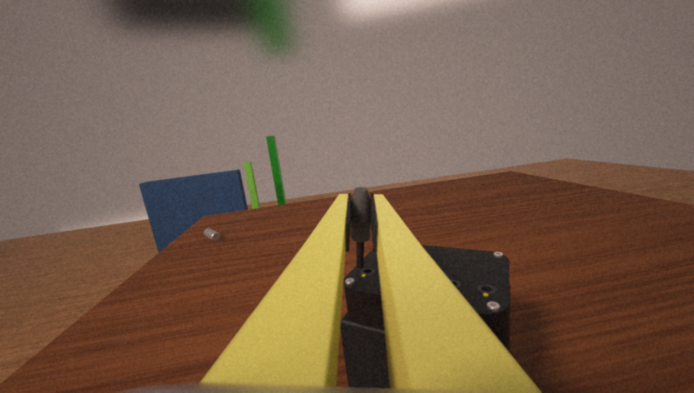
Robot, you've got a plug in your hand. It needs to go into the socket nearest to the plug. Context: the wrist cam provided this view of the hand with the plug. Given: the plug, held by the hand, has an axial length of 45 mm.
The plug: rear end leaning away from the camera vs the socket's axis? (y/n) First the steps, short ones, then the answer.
Tip at [360, 267]
30 mm back along its center line: [360, 216]
If it were straight, that would be at [353, 214]
The difference has a component of 2.0 px towards the camera
At about 0.57 px/mm, that's 2.0 / 0.57 = 3.5 mm
Its rear end leans asin(3.5 / 30) = 7° that way, so its tip points away from the camera
Answer: No

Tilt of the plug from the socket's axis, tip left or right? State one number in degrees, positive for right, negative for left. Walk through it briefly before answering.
Tip at [360, 267]
30 mm back along its center line: [360, 216]
If it were straight, that would be at [353, 214]
The difference has a component of 6.6 px right
At about 1.95 px/mm, that's 6.6 / 1.95 = 3.4 mm
Its rear end leans asin(3.4 / 30) = 7° that way, so its tip points left
Answer: -7

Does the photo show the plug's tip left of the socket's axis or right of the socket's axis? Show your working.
Tip at [360, 267], socket at [367, 271]
Gap along the axis ≈ 3.8 mm
Pushed straight in, it lands at [360, 273]
Its miss has a component of 7.2 px left
Scale that way ≈ 1.82 px/mm
Offset = 7.2 / 1.82 = 4.0 mm
Answer: Left
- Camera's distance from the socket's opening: 16.7 cm
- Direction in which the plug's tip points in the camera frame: [0.00, 0.94, 0.34]
